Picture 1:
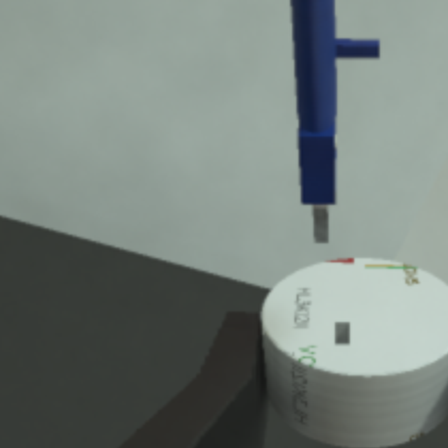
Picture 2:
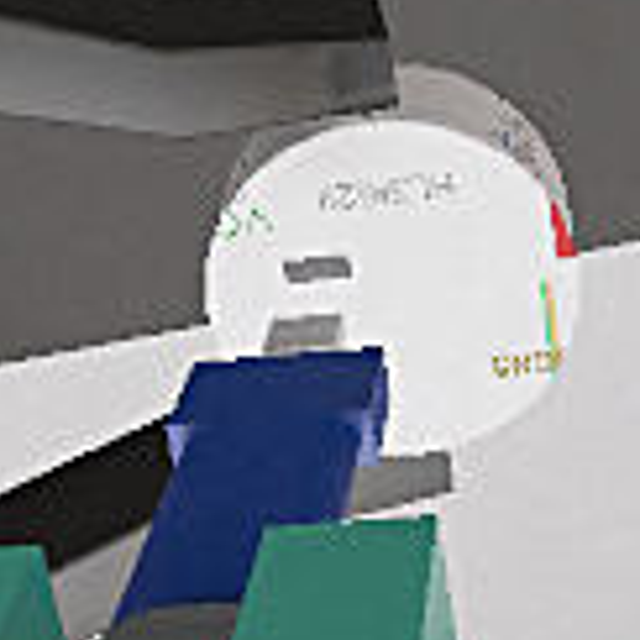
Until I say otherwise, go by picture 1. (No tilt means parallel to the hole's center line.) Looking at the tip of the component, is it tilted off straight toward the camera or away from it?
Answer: Away
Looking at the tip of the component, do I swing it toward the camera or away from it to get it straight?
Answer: Toward
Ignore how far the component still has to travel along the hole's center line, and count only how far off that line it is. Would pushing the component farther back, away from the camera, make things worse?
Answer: Yes
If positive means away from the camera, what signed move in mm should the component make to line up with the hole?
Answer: -1.0 mm
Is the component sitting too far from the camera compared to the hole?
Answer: Yes
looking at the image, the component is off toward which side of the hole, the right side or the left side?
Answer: the left side
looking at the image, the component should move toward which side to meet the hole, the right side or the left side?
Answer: the right side
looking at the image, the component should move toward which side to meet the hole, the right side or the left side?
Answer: the right side
